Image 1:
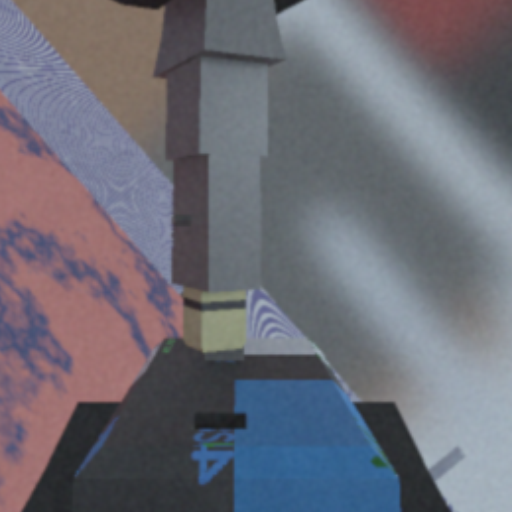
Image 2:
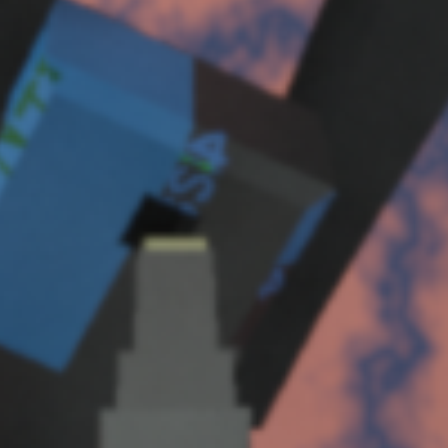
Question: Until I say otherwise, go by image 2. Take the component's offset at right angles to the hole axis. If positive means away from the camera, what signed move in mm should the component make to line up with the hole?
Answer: +1.3 mm
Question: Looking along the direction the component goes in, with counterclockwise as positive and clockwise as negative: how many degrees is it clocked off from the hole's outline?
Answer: 27°
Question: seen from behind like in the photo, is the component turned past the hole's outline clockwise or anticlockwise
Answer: anticlockwise
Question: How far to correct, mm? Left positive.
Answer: 1.3 mm
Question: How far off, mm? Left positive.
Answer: -1.3 mm
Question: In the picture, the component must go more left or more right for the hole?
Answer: More left
